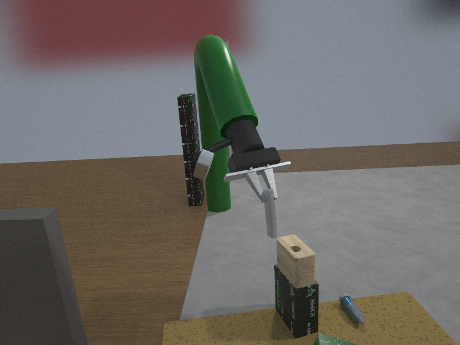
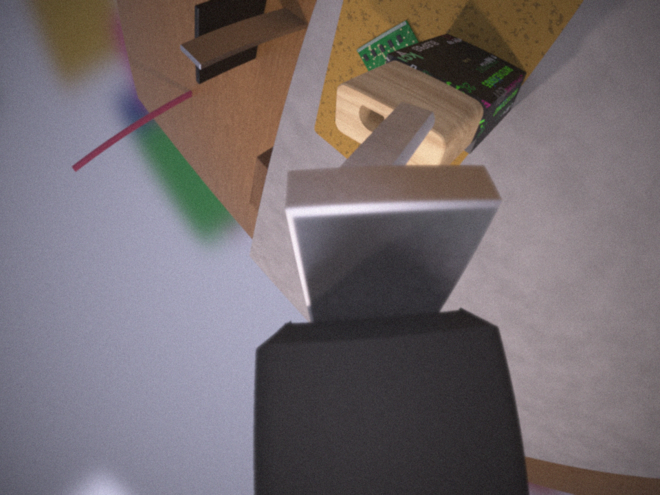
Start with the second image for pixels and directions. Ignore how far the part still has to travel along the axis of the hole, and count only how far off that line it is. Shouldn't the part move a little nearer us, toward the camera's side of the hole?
No

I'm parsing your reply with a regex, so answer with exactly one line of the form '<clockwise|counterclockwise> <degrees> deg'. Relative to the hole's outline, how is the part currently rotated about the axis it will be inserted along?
counterclockwise 5 deg

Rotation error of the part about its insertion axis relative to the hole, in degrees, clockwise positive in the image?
-5

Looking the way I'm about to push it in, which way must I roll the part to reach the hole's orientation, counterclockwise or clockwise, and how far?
Clockwise, 5°.

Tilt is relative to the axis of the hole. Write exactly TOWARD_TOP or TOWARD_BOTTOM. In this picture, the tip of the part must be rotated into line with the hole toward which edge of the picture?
TOWARD_BOTTOM

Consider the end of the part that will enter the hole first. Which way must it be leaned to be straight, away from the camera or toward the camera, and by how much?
Toward the camera, 6°
